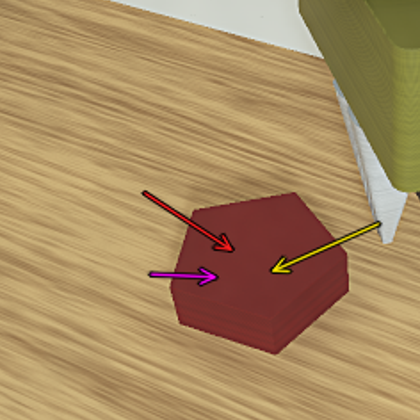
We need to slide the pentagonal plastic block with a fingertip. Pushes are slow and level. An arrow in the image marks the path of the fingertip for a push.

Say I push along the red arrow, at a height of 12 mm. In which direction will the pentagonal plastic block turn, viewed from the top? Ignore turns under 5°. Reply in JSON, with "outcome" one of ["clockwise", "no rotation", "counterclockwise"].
{"outcome": "no rotation"}

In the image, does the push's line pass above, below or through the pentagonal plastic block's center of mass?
Through it

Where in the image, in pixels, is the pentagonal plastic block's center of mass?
(258, 268)
